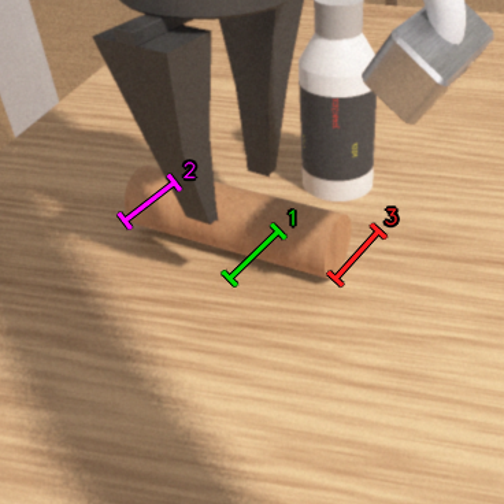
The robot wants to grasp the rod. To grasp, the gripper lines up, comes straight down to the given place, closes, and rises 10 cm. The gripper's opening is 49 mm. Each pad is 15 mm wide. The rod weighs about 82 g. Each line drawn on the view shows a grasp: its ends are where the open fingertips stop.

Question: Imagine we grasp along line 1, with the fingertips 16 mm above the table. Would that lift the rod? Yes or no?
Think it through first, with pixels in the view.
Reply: Open fingertips: [229, 278] and [278, 231]
Way in: a finger hits the rod at [287, 204].
Answer: No
